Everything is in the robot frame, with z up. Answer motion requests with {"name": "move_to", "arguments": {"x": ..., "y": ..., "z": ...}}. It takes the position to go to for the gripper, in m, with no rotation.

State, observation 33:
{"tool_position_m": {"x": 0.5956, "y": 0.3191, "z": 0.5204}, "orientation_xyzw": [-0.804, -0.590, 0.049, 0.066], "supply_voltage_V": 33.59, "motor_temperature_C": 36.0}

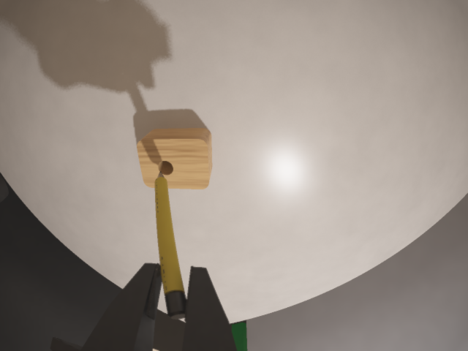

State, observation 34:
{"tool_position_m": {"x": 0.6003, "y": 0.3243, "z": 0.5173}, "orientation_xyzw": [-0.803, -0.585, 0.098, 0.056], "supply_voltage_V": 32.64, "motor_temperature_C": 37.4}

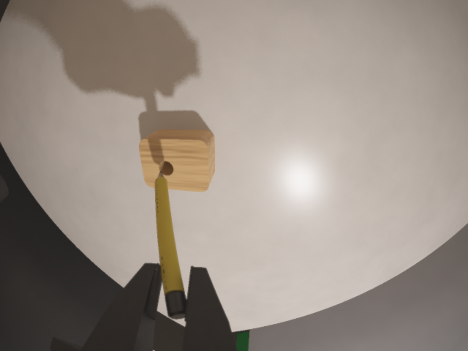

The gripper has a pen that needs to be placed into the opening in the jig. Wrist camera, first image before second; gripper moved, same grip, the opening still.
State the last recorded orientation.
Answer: [-0.803, -0.585, 0.098, 0.056]
